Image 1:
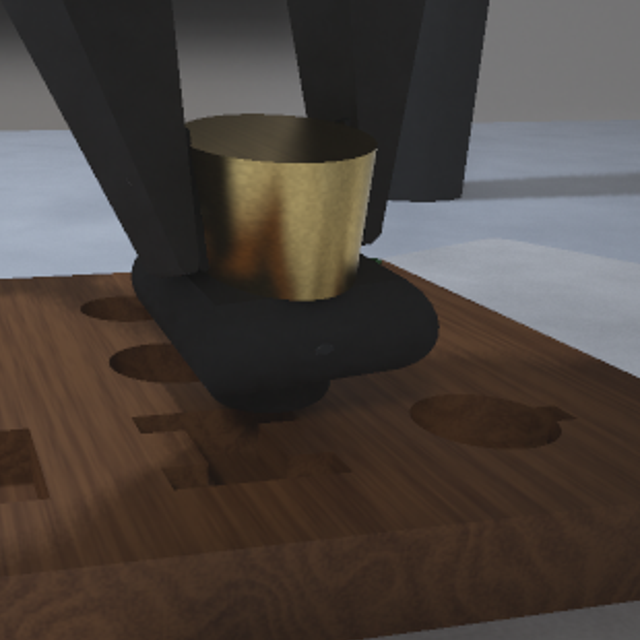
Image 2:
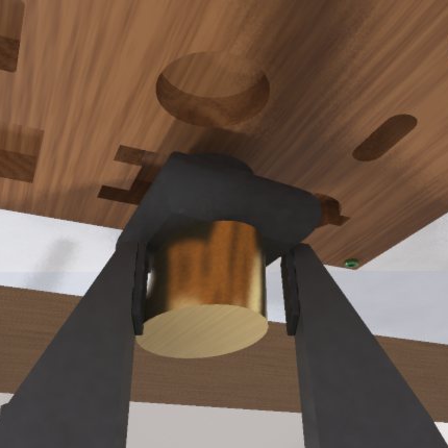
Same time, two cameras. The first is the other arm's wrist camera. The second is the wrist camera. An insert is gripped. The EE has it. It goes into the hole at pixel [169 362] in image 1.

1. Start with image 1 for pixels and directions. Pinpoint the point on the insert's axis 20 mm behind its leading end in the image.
(267, 261)

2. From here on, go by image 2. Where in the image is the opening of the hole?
(213, 92)

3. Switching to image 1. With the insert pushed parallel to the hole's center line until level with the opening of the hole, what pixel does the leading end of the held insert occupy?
(266, 404)

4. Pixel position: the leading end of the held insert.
(267, 387)

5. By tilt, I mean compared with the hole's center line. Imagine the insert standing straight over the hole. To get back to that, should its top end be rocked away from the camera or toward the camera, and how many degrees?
Away from the camera, 4 degrees.

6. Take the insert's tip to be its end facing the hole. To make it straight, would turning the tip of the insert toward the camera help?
Yes

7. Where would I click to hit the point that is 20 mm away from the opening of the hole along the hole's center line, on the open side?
(172, 248)

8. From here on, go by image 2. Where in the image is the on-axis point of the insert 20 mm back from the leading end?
(206, 256)

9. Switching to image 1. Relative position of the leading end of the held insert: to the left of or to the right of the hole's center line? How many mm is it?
16.1 mm right

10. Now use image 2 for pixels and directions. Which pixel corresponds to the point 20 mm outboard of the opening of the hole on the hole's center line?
(212, 184)

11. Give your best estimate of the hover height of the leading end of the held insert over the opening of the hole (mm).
2.8

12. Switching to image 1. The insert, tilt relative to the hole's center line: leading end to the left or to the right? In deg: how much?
4 degrees right

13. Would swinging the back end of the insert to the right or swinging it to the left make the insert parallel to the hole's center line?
Right

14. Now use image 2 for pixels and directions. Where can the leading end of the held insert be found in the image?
(214, 175)

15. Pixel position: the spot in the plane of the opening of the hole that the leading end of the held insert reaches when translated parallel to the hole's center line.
(214, 164)

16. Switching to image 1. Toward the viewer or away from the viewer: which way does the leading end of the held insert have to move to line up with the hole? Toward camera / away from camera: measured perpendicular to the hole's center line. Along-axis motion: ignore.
Away
